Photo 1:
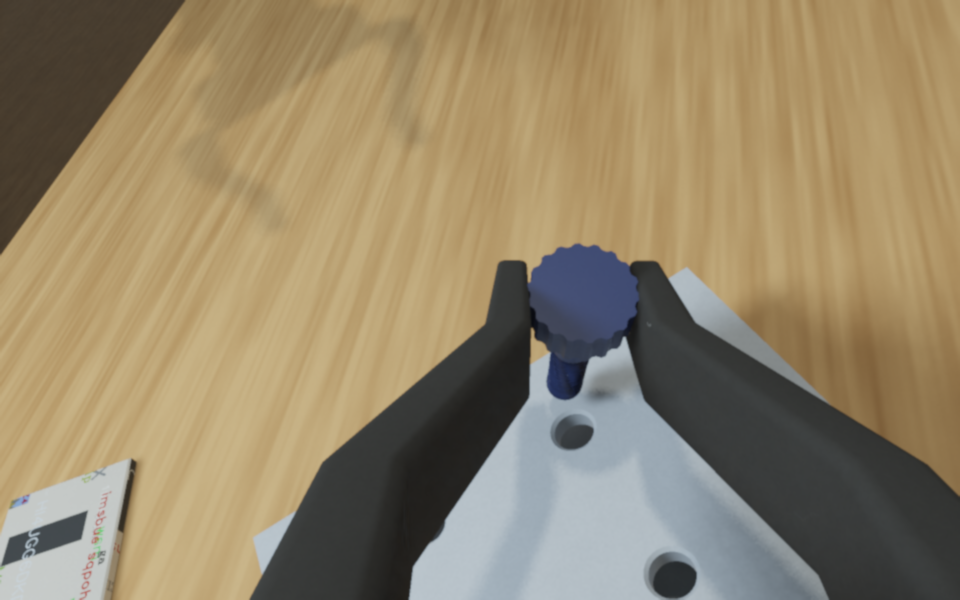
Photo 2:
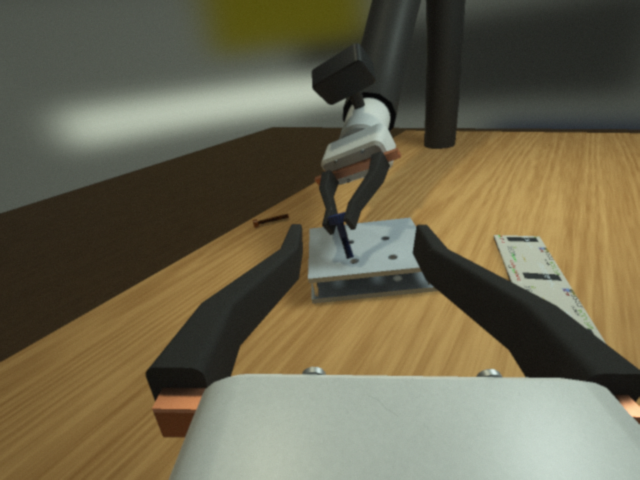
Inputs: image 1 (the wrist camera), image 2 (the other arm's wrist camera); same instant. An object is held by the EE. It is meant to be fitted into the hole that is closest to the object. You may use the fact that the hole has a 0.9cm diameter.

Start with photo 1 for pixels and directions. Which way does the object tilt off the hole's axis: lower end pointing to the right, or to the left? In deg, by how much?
Left, 13°

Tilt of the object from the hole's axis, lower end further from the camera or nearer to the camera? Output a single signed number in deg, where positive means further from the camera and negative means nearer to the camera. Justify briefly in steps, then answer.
Lower end at [564, 384]
30 mm back along its center line: [576, 325]
If it were straight, that would be at [521, 299]
The difference has a component of 39.2 px nearer to the camera
At about 3.93 px/mm, that's 39.2 / 3.93 = 10.0 mm
Its upper end leans asin(10.0 / 30) = 19° that way, so its lower end points further from the camera
=> 19

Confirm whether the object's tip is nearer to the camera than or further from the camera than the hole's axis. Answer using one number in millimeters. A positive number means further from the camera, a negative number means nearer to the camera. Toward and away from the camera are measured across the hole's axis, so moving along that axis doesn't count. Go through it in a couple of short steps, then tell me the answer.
Photo 1: lower end at [564, 384], hole at [573, 429]
Photo 2: lower end at [350, 257], hole at [353, 260]
Let g be the gap along the axis, d the offset away from photo 1's camera, and s the offset to the right in photo 1
s ≈ 2.8 mm
In photo 1 it looks 9.6 mm out along the axis: 0.56 g + 0.83 d - 0.01 s = 9.6
In photo 2 it looks 3.3 mm out along the axis: 0.83 g - 0.55 d + 0.03 s = 3.3
Solving: g = 8.0 mm, d = 6.2 mm
=> 6.2
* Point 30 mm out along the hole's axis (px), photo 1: [532, 351]
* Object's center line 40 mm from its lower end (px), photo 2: [338, 217]
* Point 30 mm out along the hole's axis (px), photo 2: [351, 234]
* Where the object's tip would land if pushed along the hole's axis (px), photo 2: [350, 264]
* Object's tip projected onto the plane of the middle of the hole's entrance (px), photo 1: [573, 403]

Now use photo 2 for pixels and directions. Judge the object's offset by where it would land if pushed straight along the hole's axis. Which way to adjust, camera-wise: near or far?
Far.

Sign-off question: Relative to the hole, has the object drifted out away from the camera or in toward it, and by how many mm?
In toward the camera, 6.1 mm

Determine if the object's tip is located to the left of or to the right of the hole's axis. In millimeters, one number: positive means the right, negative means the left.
-3.1

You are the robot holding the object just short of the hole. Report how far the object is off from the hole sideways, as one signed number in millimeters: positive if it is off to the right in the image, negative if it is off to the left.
-3.1 mm
